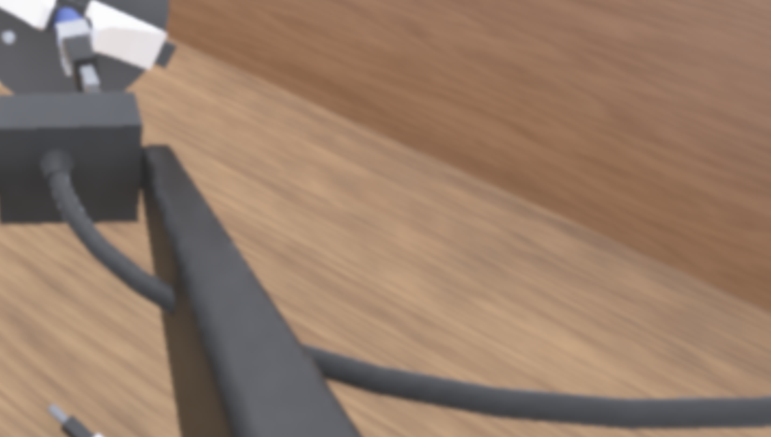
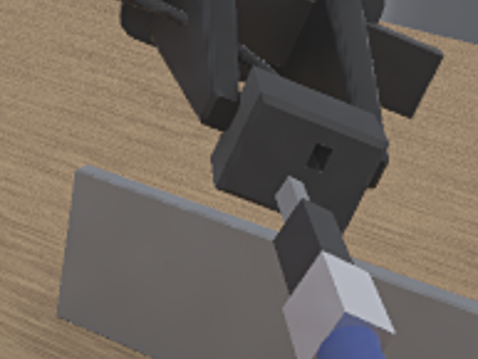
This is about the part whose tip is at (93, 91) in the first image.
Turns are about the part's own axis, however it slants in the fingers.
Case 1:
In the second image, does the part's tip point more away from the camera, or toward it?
away

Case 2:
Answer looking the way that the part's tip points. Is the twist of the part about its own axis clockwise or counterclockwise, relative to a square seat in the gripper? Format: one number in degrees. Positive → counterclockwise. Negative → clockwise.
-32
